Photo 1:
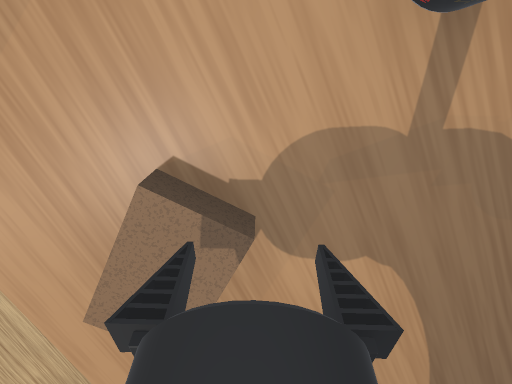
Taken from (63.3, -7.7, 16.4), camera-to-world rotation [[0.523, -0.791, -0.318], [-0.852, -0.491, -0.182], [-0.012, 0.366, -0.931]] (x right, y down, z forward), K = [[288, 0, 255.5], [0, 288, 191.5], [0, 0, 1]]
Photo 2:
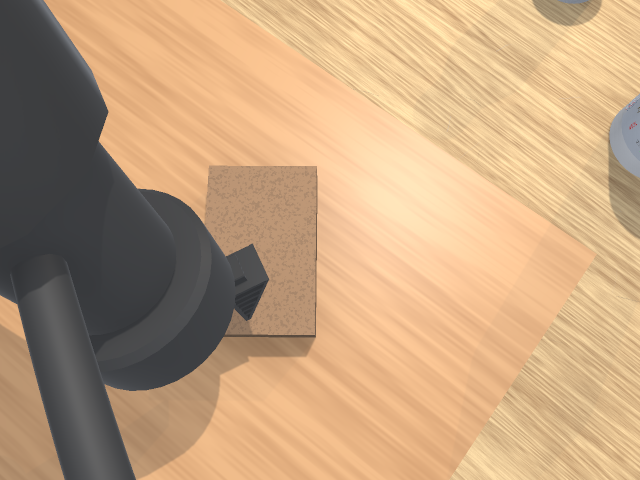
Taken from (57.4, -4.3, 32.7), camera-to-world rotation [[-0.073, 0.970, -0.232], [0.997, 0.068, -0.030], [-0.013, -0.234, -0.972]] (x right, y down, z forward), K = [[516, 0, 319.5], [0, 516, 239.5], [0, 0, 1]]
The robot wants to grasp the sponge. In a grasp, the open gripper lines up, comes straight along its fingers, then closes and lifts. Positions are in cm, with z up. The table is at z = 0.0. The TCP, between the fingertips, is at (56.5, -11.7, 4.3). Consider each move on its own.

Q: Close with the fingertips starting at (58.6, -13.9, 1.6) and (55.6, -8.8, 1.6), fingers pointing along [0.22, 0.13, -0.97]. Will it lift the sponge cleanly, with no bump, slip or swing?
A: No.

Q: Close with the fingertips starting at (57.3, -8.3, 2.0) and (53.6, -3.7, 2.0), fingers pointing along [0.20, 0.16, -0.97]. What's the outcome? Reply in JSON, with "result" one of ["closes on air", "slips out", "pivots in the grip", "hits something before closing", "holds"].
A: {"result": "slips out"}

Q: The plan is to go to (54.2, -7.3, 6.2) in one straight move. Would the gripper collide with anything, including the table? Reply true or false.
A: false
